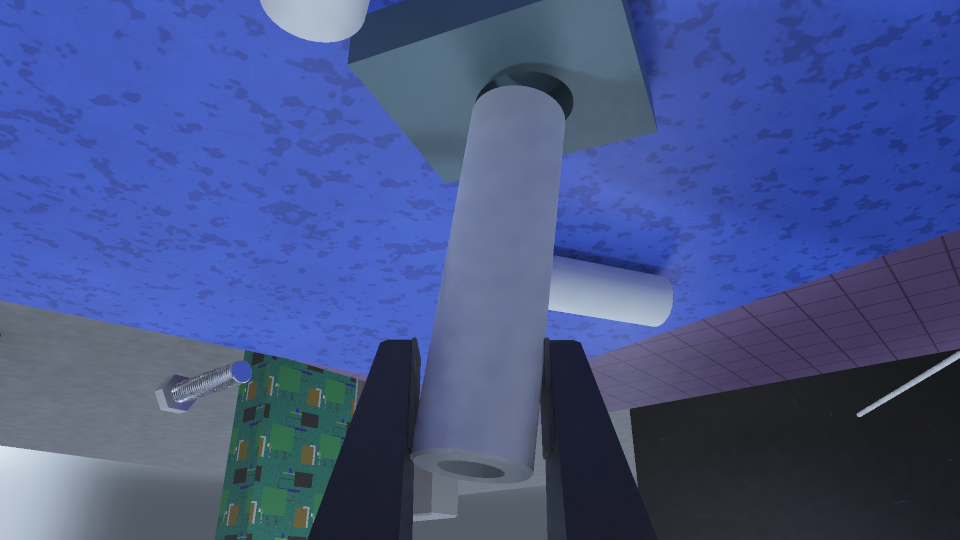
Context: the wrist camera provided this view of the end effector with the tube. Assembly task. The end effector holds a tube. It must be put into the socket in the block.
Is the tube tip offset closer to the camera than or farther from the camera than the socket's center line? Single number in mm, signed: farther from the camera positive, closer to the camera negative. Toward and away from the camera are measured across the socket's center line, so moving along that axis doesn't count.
-4.8
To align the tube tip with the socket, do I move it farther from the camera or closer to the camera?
Farther
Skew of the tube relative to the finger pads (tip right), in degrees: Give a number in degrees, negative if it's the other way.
7.9
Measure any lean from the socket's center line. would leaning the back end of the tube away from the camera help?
yes
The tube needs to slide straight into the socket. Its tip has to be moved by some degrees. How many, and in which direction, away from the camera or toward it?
3.5 degrees, toward the camera.
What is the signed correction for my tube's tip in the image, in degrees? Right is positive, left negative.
-7.6°
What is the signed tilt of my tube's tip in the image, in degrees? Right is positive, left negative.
7.6°
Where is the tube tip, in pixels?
[518, 119]
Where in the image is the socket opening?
[524, 106]
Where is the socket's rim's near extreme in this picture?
[522, 71]
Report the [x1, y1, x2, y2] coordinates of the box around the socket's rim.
[475, 71, 573, 136]
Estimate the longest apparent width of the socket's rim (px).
98 px
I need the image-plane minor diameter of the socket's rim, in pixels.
65 px
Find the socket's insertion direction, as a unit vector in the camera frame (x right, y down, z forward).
[-0.01, -0.90, 0.44]
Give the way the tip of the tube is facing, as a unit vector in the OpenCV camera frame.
[0.13, -0.87, 0.48]
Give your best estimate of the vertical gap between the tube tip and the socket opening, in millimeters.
7.5 mm
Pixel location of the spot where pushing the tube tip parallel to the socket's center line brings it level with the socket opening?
[517, 91]
